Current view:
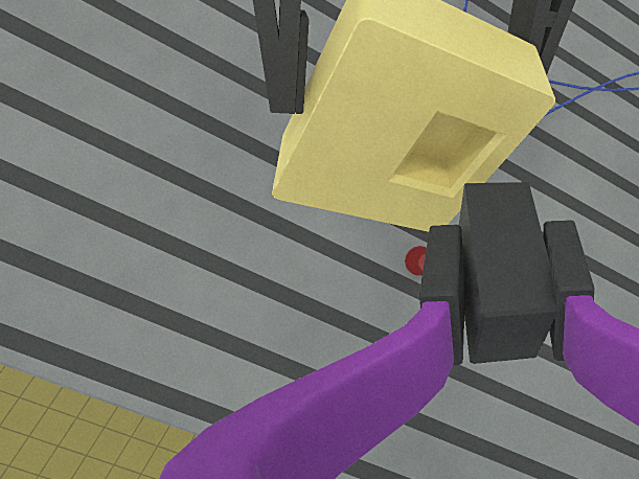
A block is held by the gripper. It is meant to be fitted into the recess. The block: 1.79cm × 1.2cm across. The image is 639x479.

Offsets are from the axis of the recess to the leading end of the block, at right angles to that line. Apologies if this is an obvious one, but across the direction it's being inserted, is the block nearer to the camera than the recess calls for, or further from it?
further
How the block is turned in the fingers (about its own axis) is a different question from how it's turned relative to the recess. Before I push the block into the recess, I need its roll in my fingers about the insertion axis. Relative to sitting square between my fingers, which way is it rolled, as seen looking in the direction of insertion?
Clockwise
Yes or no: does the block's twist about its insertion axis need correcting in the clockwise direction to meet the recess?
Yes
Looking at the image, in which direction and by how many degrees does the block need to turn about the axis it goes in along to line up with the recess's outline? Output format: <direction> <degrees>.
clockwise 25
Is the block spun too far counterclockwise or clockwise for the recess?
Counterclockwise
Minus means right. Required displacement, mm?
7.0 mm
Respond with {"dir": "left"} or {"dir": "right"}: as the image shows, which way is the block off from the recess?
{"dir": "right"}
